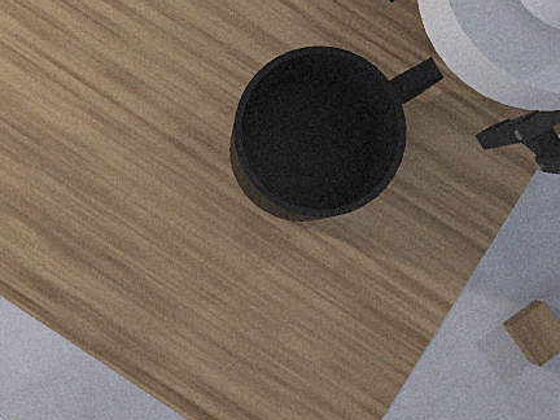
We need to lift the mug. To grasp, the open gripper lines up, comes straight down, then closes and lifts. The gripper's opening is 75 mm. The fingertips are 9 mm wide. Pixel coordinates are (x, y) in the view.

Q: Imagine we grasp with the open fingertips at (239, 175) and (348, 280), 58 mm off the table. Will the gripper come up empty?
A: Yes.
